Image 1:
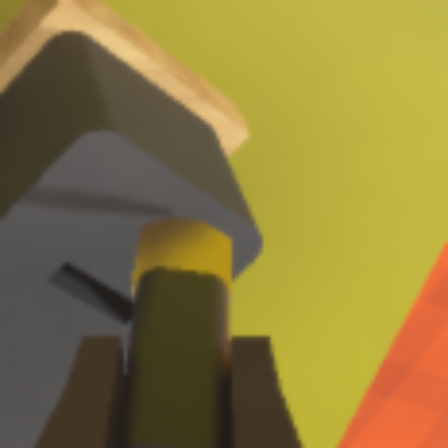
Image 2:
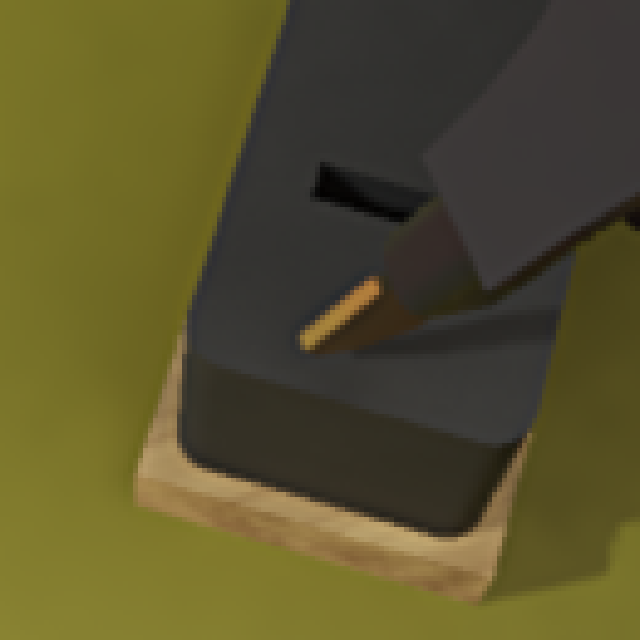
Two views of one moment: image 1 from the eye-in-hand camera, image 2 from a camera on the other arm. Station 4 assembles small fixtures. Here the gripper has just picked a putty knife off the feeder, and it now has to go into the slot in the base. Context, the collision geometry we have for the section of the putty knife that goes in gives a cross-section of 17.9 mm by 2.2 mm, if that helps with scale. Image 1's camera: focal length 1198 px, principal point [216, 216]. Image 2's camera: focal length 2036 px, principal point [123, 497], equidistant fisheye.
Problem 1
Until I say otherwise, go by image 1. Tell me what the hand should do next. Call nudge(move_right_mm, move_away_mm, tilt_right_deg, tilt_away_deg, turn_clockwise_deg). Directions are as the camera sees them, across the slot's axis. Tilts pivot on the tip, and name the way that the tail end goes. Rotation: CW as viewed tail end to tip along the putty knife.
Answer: nudge(-22.0, 13.7, 10, 15, 35)

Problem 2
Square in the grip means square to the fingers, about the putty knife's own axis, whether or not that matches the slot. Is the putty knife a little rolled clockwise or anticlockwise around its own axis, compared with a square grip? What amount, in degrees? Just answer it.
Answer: clockwise, 8.3°
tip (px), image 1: [185, 221]
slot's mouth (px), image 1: [96, 294]
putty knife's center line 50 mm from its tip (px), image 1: [178, 346]
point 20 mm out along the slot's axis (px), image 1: [111, 358]
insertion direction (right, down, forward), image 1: [-0.23, -0.58, 0.78]
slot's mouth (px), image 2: [388, 200]
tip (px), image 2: [337, 348]
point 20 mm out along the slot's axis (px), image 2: [406, 132]
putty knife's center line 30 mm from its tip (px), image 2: [432, 277]
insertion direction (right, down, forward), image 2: [-0.01, 0.33, 0.94]
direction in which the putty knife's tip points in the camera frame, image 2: [-0.30, 0.23, 0.92]
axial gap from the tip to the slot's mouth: 2.4 mm
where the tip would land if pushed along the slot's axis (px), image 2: [335, 355]
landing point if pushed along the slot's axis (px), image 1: [183, 214]
